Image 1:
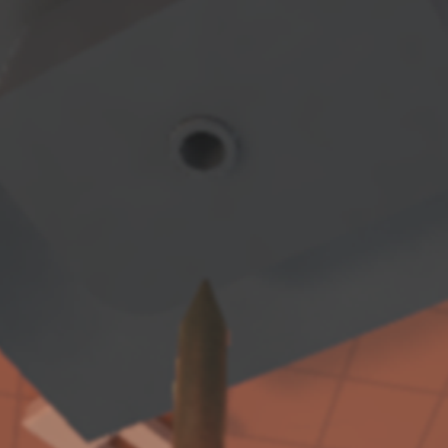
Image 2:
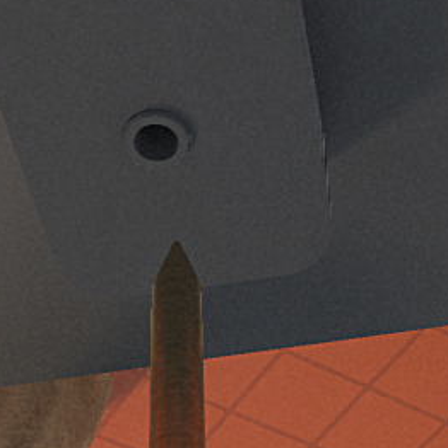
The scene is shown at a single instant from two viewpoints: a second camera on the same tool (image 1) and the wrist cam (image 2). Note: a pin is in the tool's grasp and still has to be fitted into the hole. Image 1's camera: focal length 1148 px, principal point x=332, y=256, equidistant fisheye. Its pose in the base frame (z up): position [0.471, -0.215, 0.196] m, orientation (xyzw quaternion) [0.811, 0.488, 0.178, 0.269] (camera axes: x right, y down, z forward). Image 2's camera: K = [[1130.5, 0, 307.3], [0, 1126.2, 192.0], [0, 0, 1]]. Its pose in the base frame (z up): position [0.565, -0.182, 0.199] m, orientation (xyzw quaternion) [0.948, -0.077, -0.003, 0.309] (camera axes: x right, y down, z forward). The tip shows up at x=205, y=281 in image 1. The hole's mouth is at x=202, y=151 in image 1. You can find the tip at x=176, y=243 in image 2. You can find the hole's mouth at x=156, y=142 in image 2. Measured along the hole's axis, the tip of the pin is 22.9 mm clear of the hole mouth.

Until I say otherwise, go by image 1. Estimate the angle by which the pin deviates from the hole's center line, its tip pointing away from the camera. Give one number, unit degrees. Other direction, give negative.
-3

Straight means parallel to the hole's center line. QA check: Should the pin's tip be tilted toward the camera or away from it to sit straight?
The tip should be tilted 3° away from the camera.

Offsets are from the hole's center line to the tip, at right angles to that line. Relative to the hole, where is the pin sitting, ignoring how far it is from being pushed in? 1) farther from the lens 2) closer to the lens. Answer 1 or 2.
1

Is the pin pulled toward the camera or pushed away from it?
pushed

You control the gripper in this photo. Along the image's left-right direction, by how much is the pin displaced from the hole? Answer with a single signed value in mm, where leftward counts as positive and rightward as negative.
-2.2 mm

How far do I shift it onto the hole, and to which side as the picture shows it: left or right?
2.2 mm to the left

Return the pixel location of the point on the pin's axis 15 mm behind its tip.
x=201, y=373

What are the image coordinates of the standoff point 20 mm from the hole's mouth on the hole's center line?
x=191, y=241

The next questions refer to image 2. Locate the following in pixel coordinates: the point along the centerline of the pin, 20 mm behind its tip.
x=176, y=357

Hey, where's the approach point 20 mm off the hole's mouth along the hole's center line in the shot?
x=145, y=231

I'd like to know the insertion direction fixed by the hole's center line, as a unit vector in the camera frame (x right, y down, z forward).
[-0.04, -0.59, 0.81]

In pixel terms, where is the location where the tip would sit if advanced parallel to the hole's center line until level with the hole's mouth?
x=185, y=140

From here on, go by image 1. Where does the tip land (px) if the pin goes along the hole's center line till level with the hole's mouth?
x=216, y=174
